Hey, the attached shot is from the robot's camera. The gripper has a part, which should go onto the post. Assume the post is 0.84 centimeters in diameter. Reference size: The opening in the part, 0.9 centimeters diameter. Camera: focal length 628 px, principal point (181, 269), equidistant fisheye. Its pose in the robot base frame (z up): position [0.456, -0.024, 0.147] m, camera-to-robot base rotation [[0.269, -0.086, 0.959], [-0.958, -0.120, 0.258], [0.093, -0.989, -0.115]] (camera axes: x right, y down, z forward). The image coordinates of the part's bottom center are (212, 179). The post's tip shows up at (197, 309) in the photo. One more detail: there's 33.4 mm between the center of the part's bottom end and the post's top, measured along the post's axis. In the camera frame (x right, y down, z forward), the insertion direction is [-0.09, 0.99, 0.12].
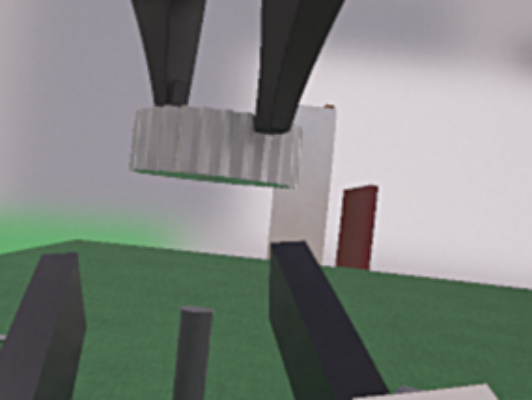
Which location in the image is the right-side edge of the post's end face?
(213, 310)
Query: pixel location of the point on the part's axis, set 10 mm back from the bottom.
(216, 140)
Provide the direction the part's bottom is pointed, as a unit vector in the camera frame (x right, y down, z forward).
[-0.10, 0.99, 0.10]
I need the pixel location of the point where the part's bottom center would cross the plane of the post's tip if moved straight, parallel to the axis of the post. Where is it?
(200, 309)
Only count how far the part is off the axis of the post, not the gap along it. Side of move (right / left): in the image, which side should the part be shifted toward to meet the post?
Left
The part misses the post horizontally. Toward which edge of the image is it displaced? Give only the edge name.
right
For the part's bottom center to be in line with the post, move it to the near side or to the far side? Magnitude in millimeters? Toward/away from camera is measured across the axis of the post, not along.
Unclear from this view: probably between 5 mm to the near side and 7 mm to the far side. I'd look again from closer, or from another side.
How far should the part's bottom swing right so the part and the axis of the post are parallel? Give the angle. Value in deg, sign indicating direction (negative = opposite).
1
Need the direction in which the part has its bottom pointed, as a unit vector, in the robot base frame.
[-0.02, 0.01, -1.00]
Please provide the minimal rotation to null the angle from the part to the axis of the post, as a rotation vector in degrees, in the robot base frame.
[0, -1, 0]
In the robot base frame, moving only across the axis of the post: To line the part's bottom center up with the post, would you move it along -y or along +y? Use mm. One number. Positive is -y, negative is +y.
-1
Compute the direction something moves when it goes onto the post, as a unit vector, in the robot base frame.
[0.00, 0.00, -1.00]
